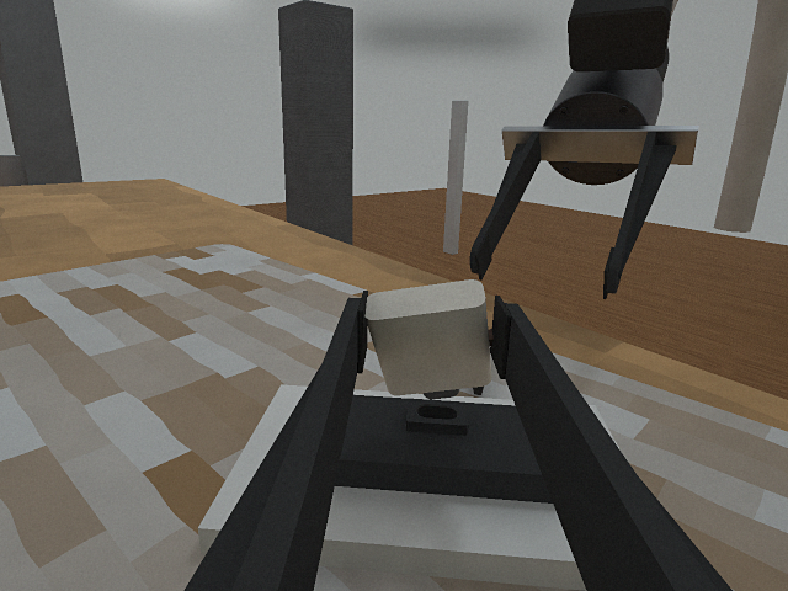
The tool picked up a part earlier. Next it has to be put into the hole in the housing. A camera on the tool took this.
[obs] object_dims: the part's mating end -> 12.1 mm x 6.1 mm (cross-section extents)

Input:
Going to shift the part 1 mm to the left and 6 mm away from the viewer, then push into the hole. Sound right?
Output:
No. Swing the part's tail end 9 deg to the right and 25 deg away from the viewer, pivoting on its tip. Twist it 3 deg clockwise, as seen from its tail end. Then make that move, and push it straight in.
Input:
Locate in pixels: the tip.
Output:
(441, 390)
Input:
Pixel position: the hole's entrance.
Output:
(437, 411)
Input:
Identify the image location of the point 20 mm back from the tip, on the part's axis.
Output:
(433, 351)
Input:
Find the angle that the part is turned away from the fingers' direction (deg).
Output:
65
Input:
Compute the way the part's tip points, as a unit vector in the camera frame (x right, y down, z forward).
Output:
[0.18, 0.73, 0.65]
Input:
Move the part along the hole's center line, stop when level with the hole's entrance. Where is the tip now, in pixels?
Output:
(439, 422)
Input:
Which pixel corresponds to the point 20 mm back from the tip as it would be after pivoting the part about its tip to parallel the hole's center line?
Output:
(444, 334)
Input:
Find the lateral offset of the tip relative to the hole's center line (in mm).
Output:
6
